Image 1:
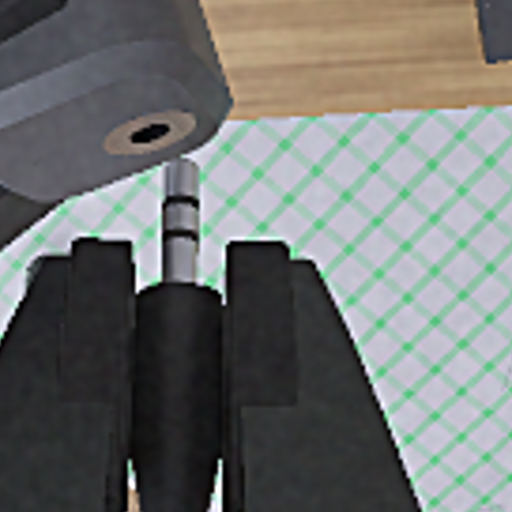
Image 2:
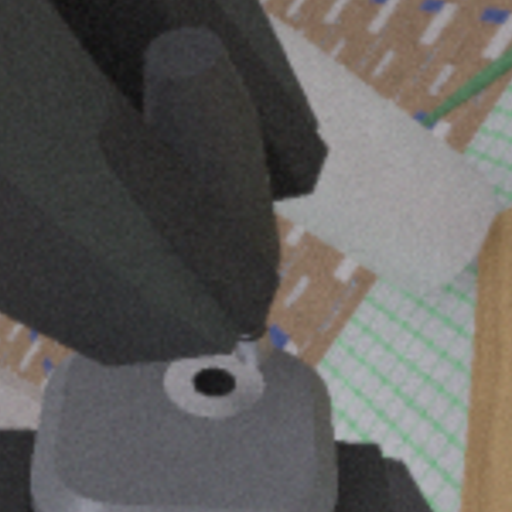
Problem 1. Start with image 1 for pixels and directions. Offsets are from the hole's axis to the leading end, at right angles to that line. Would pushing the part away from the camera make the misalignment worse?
Yes
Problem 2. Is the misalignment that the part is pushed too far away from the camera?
Yes
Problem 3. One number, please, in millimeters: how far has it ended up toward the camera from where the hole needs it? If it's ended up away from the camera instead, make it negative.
-3.2 mm
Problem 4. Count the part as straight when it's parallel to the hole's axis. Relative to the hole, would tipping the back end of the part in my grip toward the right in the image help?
Yes
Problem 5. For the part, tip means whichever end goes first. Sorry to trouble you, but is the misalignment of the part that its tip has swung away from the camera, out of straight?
Yes
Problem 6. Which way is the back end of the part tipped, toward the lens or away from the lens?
Toward the lens
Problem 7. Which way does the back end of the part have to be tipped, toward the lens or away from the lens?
Away from the lens
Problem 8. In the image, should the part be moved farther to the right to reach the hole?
No
